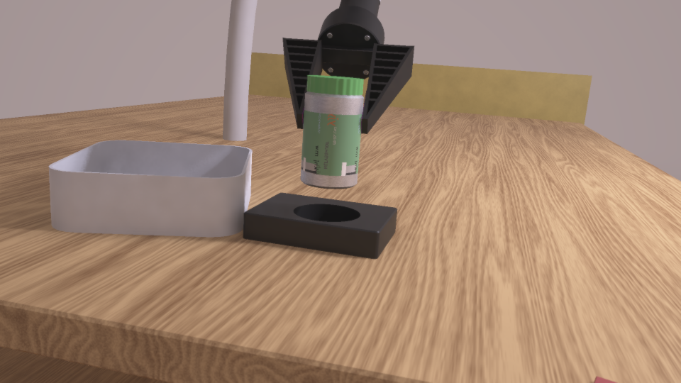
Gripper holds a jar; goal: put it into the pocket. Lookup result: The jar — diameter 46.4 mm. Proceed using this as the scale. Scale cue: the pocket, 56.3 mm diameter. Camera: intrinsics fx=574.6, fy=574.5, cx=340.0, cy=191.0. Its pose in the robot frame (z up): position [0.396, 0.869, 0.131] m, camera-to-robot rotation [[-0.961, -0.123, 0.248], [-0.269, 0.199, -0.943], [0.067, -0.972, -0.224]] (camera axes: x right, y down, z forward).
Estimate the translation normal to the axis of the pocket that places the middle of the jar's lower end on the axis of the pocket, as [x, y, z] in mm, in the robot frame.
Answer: [0.9, -4.0, 0.0]
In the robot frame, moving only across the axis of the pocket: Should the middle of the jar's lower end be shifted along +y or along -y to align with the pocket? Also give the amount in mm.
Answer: Hard to tell from this view: probably between 9.0 mm -y and 1.0 mm +y. I'd look again from closer, or from another side.
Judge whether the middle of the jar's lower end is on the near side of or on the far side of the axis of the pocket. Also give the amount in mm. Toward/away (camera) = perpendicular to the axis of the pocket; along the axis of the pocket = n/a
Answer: Unclear from this view: probably between 15.0 mm to the near side and 1.0 mm to the near side. A closer look or another angle would help.
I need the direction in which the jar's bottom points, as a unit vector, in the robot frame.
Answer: [0.00, 0.00, -1.00]
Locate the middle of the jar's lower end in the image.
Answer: (328, 183)
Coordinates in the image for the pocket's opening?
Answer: (327, 212)
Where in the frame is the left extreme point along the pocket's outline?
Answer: (293, 210)
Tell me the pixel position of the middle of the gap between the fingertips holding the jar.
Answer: (332, 123)
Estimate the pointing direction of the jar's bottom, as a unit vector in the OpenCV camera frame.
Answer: [-0.07, 0.97, 0.23]
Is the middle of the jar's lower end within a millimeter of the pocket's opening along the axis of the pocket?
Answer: no
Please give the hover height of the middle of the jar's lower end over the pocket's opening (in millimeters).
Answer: 26.1 mm
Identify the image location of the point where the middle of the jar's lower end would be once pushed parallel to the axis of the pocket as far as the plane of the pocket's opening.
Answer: (326, 213)
